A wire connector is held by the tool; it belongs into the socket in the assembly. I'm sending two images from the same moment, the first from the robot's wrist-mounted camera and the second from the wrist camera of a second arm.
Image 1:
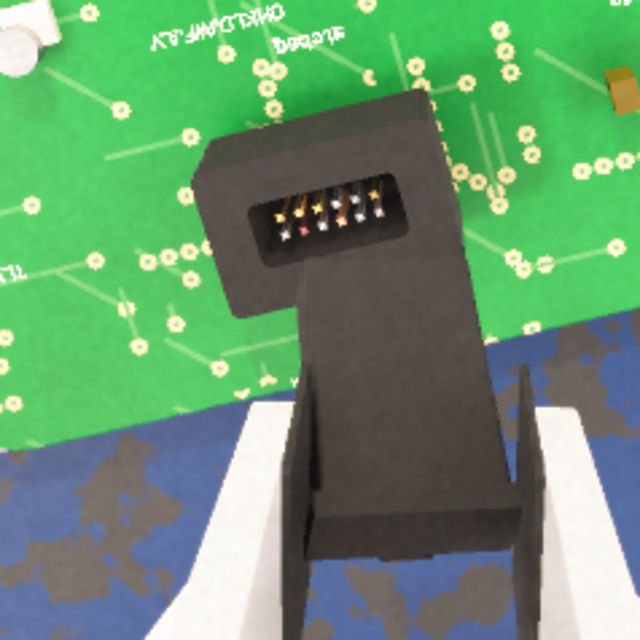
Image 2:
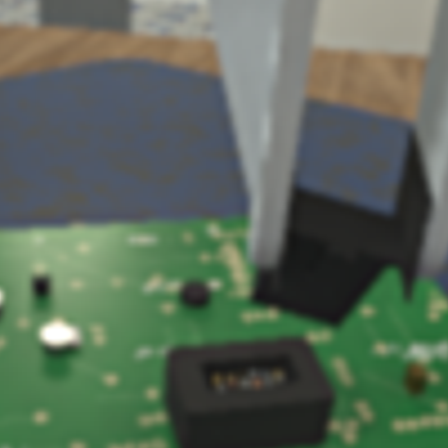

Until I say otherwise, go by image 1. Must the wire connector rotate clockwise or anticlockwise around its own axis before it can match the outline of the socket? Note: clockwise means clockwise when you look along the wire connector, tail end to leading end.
Anticlockwise
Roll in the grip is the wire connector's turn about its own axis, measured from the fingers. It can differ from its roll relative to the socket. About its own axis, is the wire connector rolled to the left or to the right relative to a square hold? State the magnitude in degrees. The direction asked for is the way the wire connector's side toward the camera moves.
Right, 9°
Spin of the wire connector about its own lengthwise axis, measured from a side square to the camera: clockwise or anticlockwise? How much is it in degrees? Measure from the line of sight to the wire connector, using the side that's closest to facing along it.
Clockwise, 13°
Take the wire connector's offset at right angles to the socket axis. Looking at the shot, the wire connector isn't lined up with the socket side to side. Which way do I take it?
Left
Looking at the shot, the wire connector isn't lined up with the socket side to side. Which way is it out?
Right
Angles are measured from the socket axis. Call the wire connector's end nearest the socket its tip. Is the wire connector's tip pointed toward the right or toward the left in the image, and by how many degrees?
Toward the left, 11°
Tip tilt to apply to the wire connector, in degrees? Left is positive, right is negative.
-11°
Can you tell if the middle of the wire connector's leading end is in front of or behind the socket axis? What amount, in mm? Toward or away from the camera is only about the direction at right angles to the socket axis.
In front, 1.4 mm
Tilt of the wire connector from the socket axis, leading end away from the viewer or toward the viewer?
Toward
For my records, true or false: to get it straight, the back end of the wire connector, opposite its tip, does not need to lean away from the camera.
True
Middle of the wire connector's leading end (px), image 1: [381, 277]
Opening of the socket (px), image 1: [328, 221]
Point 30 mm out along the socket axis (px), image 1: [301, 370]
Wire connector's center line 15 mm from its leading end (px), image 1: [401, 427]
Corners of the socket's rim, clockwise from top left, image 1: [244, 207], [393, 171], [411, 234], [264, 270]
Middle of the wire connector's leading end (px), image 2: [297, 298]
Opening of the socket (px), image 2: [250, 371]
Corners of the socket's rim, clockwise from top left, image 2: [198, 362], [289, 353], [302, 381], [209, 390]
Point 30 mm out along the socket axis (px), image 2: [272, 211]
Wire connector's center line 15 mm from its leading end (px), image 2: [327, 254]
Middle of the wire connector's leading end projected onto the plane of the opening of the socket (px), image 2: [285, 371]
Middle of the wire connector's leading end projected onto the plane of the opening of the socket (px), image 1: [385, 214]
